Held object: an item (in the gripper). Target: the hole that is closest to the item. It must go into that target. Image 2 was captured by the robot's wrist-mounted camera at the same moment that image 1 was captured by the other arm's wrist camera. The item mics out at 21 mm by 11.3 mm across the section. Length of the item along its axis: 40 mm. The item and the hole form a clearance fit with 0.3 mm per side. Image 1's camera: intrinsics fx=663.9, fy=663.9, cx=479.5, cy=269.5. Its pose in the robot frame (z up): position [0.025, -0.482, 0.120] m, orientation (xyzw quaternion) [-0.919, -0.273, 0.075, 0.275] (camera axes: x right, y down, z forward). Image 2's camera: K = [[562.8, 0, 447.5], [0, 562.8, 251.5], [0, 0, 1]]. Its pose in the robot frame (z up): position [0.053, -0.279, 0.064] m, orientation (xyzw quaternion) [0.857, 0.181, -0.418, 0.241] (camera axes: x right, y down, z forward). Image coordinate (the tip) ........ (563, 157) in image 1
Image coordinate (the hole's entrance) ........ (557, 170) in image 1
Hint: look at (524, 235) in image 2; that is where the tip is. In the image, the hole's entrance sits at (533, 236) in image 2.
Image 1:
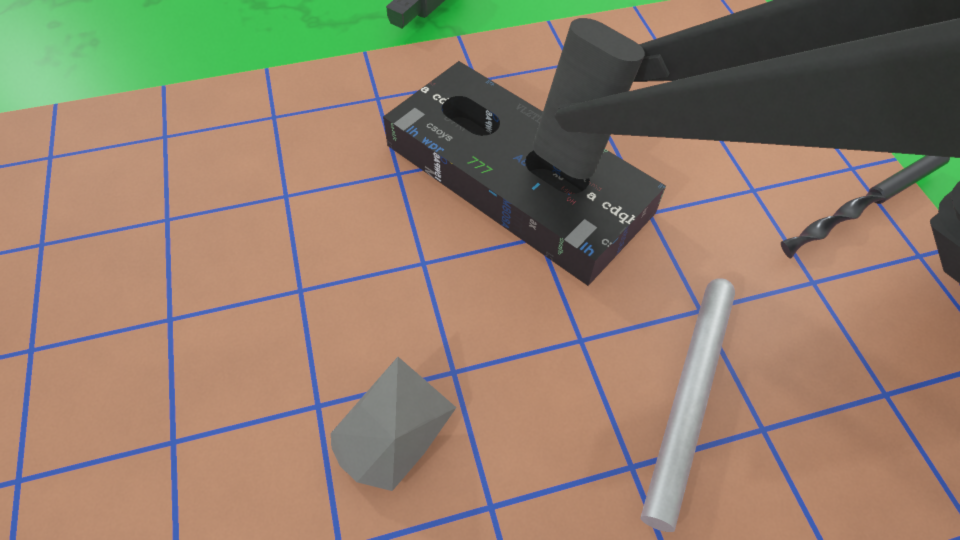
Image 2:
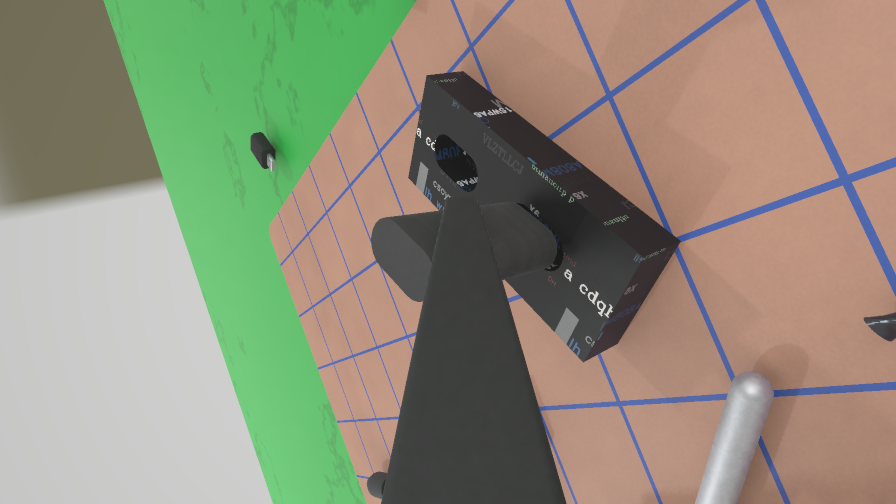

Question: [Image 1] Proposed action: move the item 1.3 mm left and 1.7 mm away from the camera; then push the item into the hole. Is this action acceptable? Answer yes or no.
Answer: No. That move goes the wrong way. Tilt the item's rear end 8° left and 8° toward the camera, pivoting on its tip. Shift the item 1.3 mm left and 1.7 mm toward the camera. Then push it straight in.

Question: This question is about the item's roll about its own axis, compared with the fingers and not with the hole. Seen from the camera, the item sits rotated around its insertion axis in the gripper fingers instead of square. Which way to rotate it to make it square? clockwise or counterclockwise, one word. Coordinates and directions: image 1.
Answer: counterclockwise

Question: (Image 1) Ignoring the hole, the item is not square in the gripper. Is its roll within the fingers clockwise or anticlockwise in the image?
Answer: Clockwise
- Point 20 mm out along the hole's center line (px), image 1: (564, 122)
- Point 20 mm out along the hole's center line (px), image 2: (472, 257)
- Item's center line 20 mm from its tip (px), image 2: (468, 245)
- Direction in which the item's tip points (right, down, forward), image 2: [0.72, -0.14, 0.68]
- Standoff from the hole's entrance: 4.2 mm
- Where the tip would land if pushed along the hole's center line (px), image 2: (536, 231)
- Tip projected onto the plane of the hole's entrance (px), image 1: (562, 166)

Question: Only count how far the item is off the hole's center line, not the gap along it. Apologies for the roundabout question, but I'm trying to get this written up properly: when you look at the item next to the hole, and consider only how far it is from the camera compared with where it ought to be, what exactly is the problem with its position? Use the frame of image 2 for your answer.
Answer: It's too close to the camera
